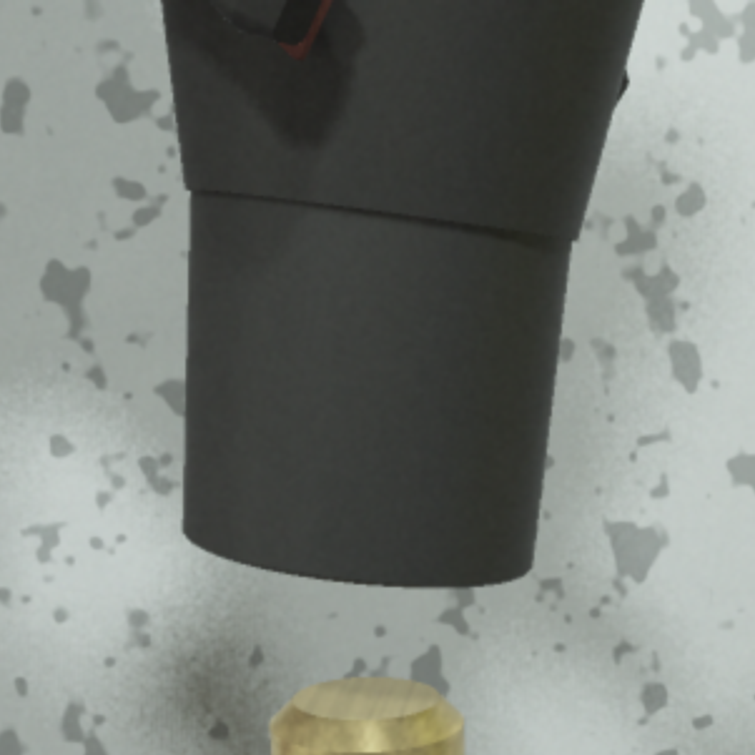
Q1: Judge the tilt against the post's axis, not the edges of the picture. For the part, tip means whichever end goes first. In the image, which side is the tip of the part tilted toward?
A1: Left
